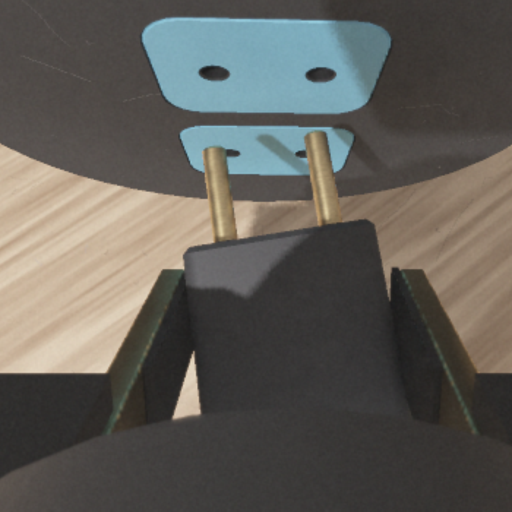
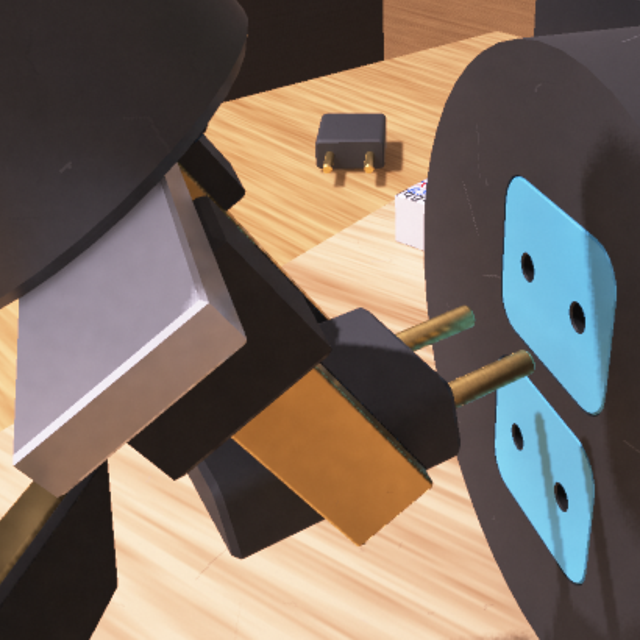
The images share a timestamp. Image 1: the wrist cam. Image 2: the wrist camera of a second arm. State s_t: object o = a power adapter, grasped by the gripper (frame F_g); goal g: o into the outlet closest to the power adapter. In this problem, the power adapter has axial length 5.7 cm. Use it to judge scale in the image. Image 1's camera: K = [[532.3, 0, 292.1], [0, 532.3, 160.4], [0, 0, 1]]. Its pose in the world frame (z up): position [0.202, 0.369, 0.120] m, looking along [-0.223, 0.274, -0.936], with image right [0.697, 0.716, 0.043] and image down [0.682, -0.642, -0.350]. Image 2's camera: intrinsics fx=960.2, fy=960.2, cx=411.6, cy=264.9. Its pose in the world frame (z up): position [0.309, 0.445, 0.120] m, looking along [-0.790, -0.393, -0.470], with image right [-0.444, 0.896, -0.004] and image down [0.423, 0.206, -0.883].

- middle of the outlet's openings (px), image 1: (267, 74)
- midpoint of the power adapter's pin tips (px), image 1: (264, 140)
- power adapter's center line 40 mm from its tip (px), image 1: (298, 365)
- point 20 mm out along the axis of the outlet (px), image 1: (266, 180)
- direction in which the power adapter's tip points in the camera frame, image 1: [-0.16, -0.96, 0.22]
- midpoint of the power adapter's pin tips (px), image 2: (498, 336)
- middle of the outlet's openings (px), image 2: (551, 291)
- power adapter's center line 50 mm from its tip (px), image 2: (234, 452)
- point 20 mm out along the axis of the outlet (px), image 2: (445, 311)
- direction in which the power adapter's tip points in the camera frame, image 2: [0.87, -0.34, 0.36]
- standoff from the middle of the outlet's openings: 9.6 mm
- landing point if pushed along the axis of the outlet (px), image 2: (547, 326)
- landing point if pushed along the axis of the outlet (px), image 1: (264, 94)
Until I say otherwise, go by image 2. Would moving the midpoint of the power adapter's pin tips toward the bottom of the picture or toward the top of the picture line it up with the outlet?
up
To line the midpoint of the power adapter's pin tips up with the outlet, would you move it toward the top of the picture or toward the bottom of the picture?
up
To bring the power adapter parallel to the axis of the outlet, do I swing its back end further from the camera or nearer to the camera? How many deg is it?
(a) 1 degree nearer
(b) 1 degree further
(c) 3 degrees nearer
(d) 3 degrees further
d
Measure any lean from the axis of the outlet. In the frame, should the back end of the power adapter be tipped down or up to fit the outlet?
up
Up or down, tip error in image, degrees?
Up 11°
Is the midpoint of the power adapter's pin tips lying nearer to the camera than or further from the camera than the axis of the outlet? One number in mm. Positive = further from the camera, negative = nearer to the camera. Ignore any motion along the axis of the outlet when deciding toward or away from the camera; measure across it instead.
4.7
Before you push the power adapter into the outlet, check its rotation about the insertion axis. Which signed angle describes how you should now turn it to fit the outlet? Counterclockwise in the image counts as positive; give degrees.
-3°
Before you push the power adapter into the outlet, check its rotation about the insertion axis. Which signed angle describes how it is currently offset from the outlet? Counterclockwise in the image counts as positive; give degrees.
+3°
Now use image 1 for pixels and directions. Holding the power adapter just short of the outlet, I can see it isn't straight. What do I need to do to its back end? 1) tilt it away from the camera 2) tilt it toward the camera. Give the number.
2
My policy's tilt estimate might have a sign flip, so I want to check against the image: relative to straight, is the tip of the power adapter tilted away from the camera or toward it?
The tip is tilted toward the camera.
